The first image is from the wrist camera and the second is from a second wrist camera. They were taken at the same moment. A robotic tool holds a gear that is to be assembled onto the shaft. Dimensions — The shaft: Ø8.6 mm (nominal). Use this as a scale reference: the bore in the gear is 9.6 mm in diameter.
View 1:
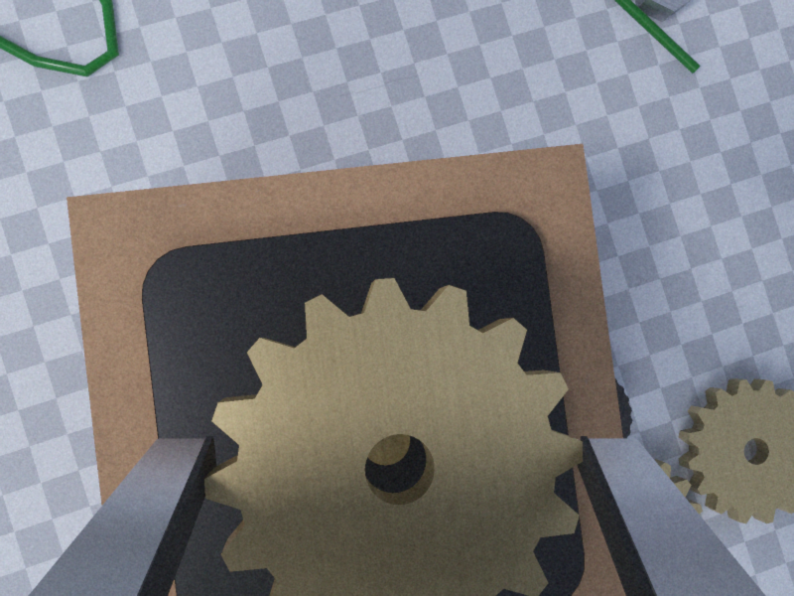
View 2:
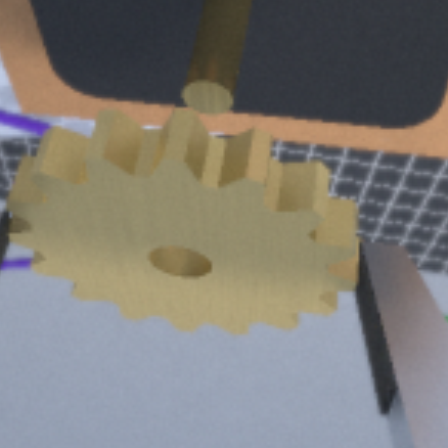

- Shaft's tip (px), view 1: (385, 440)
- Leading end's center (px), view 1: (393, 459)
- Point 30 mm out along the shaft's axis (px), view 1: (405, 471)
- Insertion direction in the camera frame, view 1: [-0.11, 0.04, 0.99]
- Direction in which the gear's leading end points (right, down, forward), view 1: [-0.11, 0.04, 0.99]
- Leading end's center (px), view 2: (189, 218)
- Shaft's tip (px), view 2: (207, 98)
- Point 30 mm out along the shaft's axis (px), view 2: (175, 252)
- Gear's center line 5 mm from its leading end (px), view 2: (183, 246)
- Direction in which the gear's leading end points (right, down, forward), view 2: [0.13, -0.85, 0.51]
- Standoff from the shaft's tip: 2.4 cm
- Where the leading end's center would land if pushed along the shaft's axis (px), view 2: (213, 101)
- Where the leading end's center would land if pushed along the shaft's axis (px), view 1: (380, 438)
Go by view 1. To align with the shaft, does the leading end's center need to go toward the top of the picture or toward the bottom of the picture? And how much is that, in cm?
0.1 cm down
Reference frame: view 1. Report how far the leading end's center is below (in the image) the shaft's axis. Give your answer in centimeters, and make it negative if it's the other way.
-0.1
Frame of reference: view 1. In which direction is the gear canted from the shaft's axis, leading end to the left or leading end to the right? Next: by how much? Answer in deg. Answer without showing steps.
0°
